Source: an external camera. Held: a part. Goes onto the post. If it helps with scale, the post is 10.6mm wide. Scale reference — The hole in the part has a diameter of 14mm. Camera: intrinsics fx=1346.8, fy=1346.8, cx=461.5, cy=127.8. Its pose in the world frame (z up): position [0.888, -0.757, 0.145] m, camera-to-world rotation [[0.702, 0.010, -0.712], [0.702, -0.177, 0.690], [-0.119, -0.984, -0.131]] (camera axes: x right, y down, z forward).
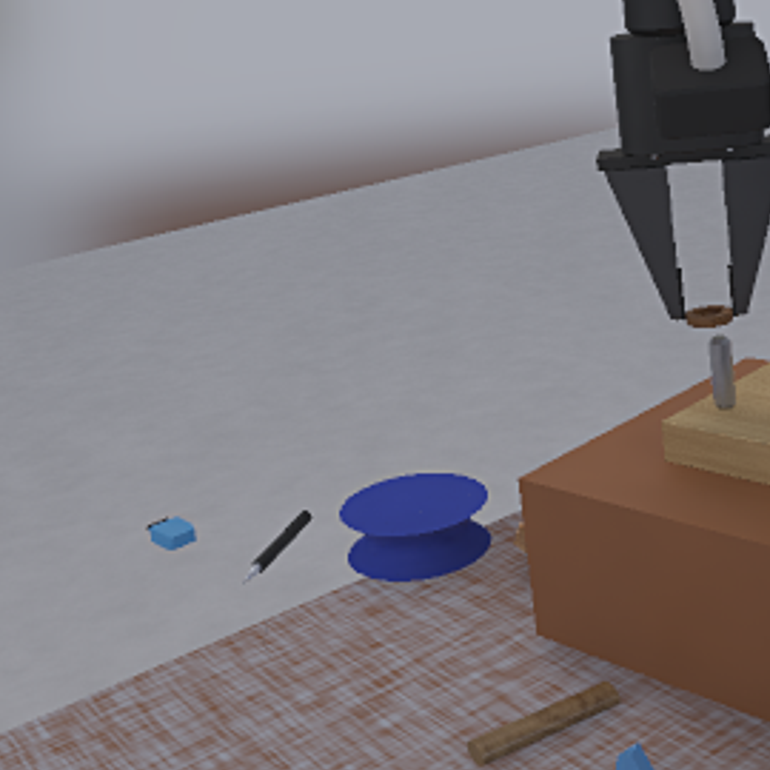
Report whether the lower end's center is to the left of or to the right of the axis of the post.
Left

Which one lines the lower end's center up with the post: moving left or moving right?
Right

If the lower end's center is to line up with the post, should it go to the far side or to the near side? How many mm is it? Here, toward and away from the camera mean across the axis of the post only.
Hard to tell from this view: somewhere between 2.0 mm to the near side and 17.0 mm to the far side. A closer look or another angle would help.

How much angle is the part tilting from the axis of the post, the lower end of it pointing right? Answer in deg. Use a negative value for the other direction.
+1

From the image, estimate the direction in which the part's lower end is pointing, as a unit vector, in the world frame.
[0.03, 0.00, -1.00]

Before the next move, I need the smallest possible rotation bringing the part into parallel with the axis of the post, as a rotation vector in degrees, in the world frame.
[0, 2, 0]

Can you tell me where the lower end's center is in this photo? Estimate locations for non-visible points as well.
(709, 321)

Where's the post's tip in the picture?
(719, 337)

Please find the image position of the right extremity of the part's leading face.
(733, 319)

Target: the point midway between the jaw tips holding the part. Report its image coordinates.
(708, 315)

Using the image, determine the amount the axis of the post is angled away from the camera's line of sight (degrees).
73°

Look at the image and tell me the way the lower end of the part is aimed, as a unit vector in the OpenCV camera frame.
[0.14, 0.98, 0.10]

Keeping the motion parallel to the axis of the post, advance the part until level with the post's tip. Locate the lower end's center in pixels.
(711, 338)
